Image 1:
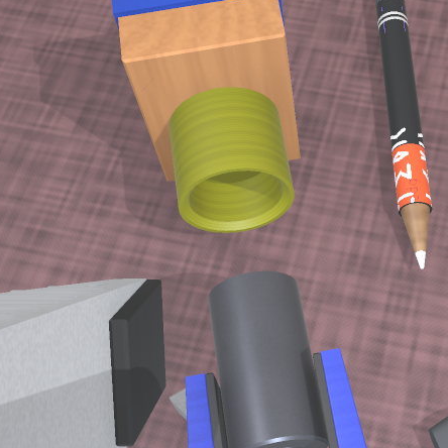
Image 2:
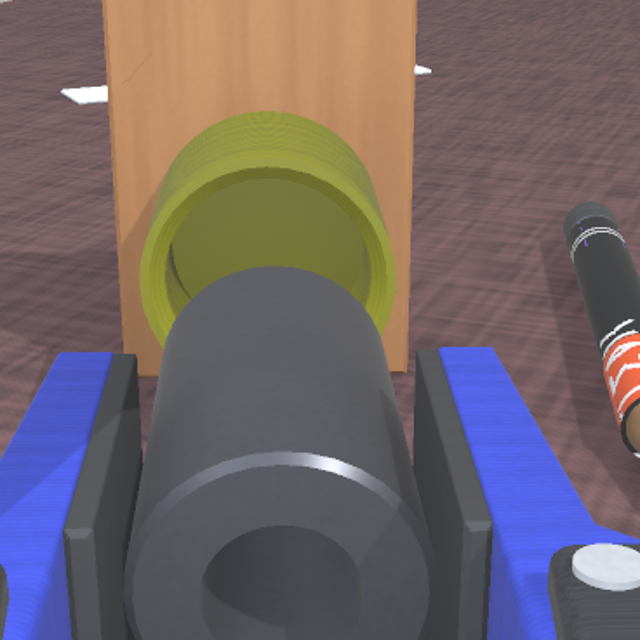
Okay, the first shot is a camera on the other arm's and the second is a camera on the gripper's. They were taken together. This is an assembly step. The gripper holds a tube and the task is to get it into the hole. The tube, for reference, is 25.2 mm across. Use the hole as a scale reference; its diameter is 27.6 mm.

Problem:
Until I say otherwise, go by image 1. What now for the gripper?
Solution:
It's lined up and straight, so slide it straight in.
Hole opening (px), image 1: x=237, y=202
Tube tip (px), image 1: x=253, y=293
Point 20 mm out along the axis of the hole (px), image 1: x=246, y=261
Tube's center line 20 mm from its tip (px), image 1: x=264, y=359
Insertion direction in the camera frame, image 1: [-0.19, -0.86, 0.48]
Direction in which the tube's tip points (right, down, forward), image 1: [-0.20, -0.86, 0.48]
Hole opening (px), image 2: x=268, y=283
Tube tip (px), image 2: x=274, y=372
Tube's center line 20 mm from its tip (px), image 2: x=276, y=451
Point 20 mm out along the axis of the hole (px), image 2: x=268, y=337
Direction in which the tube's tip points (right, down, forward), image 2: [-0.05, -0.38, 0.92]
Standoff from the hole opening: 30.5 mm
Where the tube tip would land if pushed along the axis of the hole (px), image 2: x=272, y=284
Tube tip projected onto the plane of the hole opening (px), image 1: x=239, y=202
